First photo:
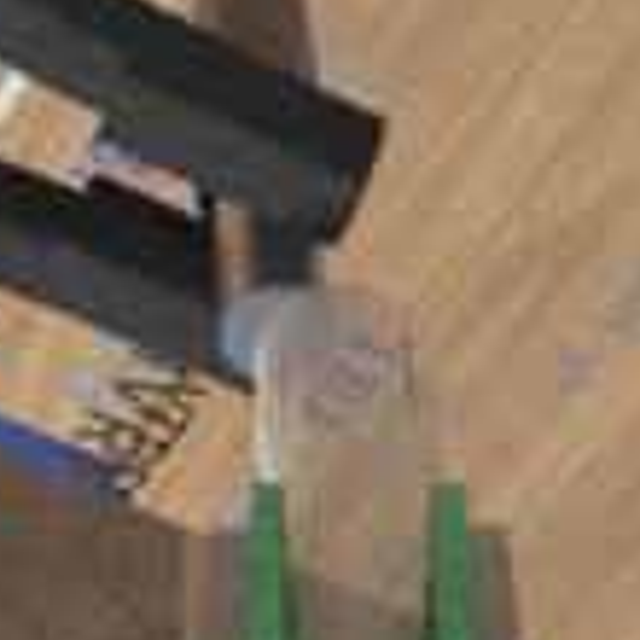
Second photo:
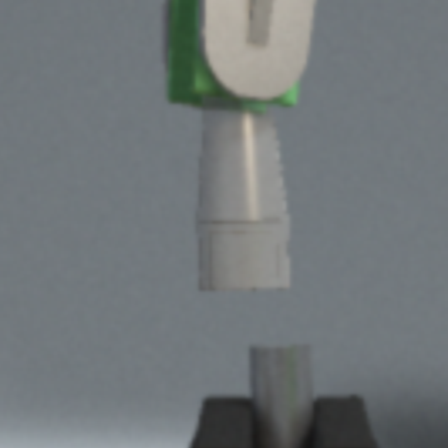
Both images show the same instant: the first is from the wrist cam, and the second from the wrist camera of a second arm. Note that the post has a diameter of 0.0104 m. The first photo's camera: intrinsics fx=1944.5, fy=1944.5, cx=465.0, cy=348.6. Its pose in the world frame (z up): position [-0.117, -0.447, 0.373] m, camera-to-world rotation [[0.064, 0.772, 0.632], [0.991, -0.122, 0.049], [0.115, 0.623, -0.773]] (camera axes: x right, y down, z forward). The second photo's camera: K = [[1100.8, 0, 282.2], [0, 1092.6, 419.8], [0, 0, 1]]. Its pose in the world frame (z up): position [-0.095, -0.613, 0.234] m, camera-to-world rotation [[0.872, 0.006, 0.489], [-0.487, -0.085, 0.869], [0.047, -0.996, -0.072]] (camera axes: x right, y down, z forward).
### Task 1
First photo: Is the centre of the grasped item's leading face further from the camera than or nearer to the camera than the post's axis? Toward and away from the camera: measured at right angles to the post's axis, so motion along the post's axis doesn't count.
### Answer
nearer

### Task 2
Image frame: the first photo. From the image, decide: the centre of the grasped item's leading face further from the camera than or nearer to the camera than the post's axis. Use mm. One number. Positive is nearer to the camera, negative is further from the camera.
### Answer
3.4

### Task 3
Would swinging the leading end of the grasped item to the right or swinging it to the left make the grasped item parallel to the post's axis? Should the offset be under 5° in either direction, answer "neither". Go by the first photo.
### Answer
neither

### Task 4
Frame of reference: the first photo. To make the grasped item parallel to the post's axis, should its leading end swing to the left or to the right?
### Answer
left

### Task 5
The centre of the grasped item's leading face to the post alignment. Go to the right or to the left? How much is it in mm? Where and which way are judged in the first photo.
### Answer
5.6 mm left

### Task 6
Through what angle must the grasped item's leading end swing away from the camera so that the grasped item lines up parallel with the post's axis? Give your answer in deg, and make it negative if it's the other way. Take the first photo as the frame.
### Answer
-1.3

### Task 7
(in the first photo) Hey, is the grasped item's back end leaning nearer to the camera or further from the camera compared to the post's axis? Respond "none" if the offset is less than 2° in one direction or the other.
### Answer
none
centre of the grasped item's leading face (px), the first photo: (344, 355)
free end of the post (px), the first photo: (278, 335)
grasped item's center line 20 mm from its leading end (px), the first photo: (353, 496)
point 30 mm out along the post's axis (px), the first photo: (297, 547)
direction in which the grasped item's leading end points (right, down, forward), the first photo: [-0.09, -0.54, 0.84]
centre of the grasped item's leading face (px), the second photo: (244, 289)
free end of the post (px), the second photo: (280, 344)
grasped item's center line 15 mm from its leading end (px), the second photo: (241, 198)
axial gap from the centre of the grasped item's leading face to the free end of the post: 9.3 mm
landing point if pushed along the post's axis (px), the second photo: (246, 345)
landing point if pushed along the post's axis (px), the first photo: (336, 296)

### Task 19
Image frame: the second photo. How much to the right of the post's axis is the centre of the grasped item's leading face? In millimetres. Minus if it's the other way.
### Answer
-5.5

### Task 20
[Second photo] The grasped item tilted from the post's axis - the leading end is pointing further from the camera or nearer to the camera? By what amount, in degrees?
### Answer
2.7° further

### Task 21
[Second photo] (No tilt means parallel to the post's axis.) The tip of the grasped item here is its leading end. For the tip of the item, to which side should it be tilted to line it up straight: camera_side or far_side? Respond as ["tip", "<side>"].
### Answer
["tip", "camera_side"]
